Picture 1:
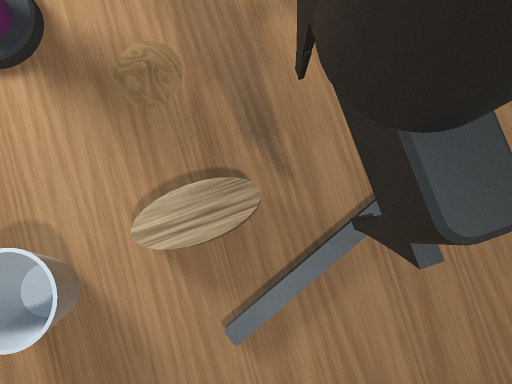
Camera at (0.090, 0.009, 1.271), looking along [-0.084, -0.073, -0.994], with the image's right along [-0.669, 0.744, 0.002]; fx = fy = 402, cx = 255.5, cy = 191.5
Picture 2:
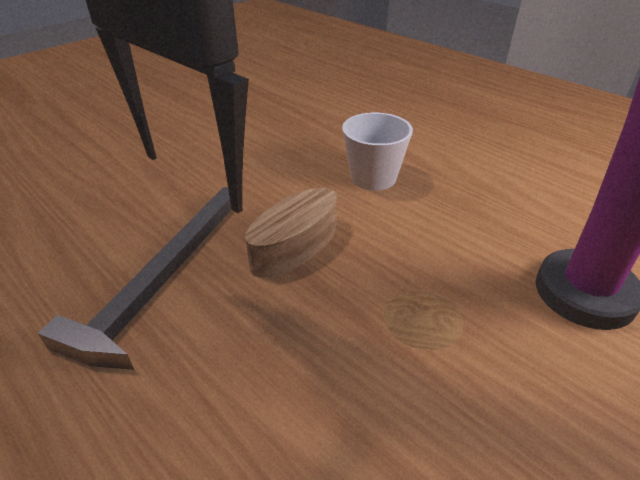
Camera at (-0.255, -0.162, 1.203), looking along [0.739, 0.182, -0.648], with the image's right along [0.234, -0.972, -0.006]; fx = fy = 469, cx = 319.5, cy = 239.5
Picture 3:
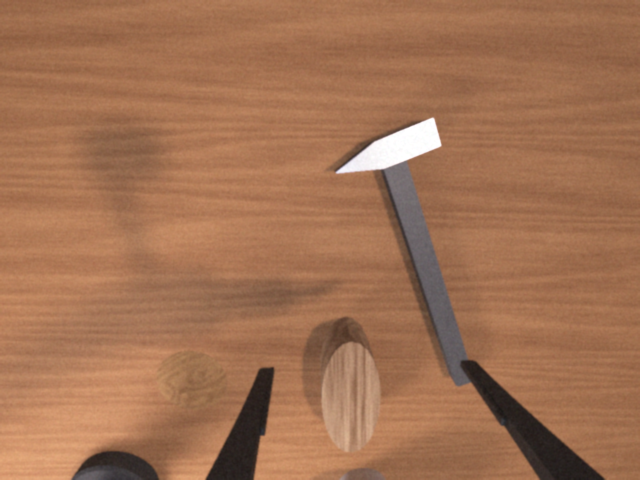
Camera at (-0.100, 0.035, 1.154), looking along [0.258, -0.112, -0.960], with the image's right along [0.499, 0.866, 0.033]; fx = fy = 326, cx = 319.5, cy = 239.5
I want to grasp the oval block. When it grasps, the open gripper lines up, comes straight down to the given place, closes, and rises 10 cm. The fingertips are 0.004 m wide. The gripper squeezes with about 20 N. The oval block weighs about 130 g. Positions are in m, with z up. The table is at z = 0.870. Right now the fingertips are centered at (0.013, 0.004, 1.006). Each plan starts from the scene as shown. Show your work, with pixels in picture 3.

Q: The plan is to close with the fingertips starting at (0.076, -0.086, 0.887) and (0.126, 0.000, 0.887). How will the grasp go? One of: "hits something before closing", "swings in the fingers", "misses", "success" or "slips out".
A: Open fingertips: (293, 375) and (396, 372)
Their height above the table: 0.017 m
Way in: clear.
The fingers overlap it by 0.025 m from their tips.
Width at the pads: 0.052 m
Once gripped, the pads press on it head-on.
Weight: about 130 g
Center of mass: (348, 383), 0.009 m horizontally from the middle of where it's gripped
The pads can hold that.
Answer: success

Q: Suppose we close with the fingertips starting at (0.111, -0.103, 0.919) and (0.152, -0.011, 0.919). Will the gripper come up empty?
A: Open fingertips: (296, 434) and (406, 422)
Their height above the table: 0.049 m
Way in: clear.
Between the pads: nothing. They close 0.006 m short of it.
Answer: Yes.

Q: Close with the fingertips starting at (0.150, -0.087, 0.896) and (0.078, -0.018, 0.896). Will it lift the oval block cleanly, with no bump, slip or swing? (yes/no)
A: Open fingertips: (331, 435) and (358, 350)
Their height above the table: 0.026 m
Way in: a finger hits the oval block at (363, 360).
Answer: no

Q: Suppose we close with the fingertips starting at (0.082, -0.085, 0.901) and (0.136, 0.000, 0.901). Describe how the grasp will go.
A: Open fingertips: (297, 389) and (404, 390)
Their height above the table: 0.031 m
Way in: clear.
The fingers overlap it by 0.012 m from their tips.
Width at the pads: 0.052 m
Once gripped, the pads press on it head-on.
Weight: about 130 g
Center of mass: (348, 383), 0.002 m horizontally from the middle of where it's gripped
The pads can hold that.
Answer: It's held firmly, and lifts cleanly.

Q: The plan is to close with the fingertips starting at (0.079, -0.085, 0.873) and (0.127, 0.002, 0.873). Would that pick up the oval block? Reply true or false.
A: Open fingertips: (296, 366) and (394, 363)
Their height above the table: 0.003 m
Way in: clear.
The fingers overlap it by 0.040 m from their tips.
Width at the pads: 0.052 m
Once gripped, the pads press on it head-on.
Weight: about 130 g
Center of mass: (348, 383), 0.007 m horizontally from the middle of where it's gripped
The pads can hold that.
Answer: true

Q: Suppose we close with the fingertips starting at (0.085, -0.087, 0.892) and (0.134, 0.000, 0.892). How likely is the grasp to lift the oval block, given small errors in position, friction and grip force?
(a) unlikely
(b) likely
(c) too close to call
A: Open fingertips: (297, 385) and (401, 382)
Their height above the table: 0.022 m
Way in: clear.
The fingers overlap it by 0.020 m from their tips.
Width at the pads: 0.052 m
Once gripped, the pads press on it head-on.
Weight: about 130 g
Center of mass: (348, 383), 0.003 m horizontally from the middle of where it's gripped
The pads can hold that.
Answer: b
